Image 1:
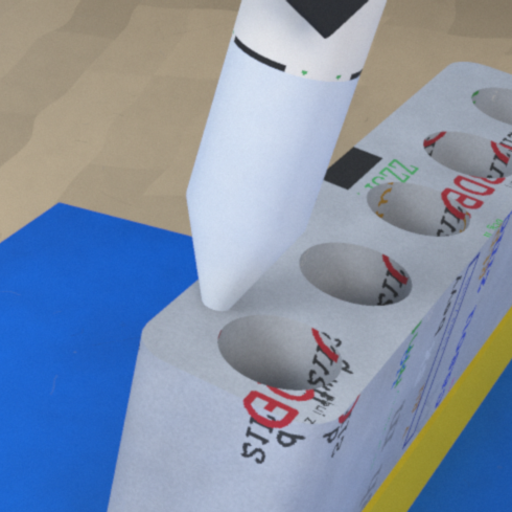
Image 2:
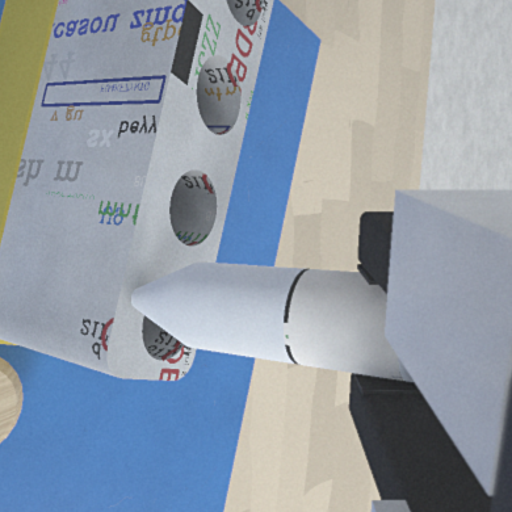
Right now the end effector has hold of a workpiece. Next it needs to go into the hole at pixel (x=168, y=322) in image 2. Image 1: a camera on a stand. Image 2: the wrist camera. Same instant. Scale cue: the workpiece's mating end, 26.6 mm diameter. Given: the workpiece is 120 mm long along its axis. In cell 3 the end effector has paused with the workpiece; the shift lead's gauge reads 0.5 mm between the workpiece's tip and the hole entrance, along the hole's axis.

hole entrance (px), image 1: (279, 351)
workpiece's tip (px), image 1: (216, 302)
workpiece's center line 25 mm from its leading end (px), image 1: (248, 204)
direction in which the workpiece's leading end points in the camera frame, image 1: [-0.22, 0.80, 0.56]
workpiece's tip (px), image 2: (137, 298)
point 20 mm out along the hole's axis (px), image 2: (213, 333)
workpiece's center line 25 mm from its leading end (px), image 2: (201, 305)
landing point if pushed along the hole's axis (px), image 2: (136, 298)
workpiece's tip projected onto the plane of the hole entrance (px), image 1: (215, 304)
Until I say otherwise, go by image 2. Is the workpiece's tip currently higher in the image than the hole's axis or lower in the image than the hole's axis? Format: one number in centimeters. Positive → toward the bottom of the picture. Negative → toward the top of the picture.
-0.59
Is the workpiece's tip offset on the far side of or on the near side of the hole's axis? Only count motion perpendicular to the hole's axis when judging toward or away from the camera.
near side
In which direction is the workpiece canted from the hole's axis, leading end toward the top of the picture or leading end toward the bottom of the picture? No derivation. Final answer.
down
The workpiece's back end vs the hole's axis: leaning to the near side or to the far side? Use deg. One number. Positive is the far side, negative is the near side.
3
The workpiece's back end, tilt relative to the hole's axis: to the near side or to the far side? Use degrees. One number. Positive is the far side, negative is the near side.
3
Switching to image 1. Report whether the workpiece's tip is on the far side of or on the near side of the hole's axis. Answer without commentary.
far side
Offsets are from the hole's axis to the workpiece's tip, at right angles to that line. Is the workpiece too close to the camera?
No.
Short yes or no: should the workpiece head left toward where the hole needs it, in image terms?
No
